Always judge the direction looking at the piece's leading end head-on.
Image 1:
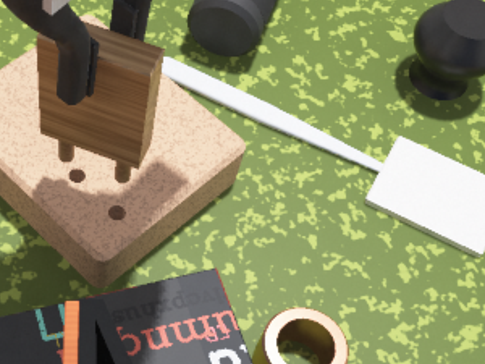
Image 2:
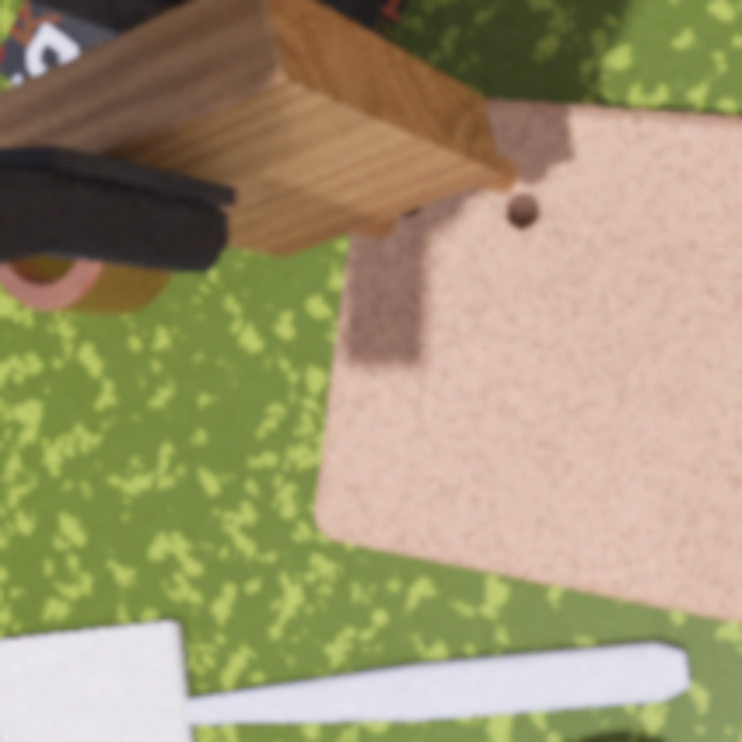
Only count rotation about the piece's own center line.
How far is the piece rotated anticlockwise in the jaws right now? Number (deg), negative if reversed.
-19

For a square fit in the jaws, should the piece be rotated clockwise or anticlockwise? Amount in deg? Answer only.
Anticlockwise, 19°
